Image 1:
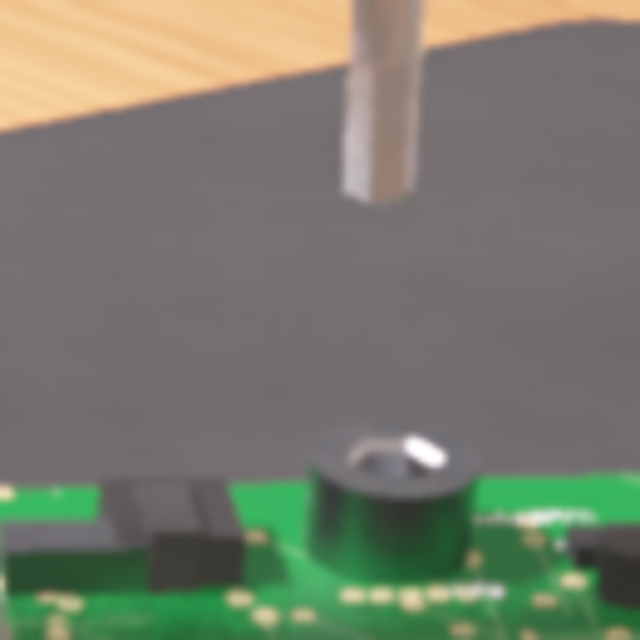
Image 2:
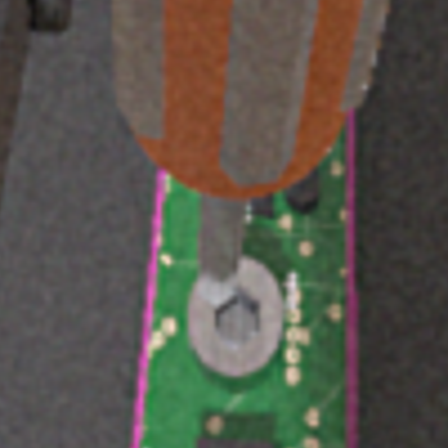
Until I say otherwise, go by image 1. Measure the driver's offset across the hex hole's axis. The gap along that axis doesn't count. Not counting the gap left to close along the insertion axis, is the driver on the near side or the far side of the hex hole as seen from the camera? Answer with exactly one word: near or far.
far
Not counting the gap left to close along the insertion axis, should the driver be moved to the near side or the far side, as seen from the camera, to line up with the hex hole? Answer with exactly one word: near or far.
near
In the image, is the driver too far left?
Yes
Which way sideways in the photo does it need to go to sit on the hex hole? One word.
right
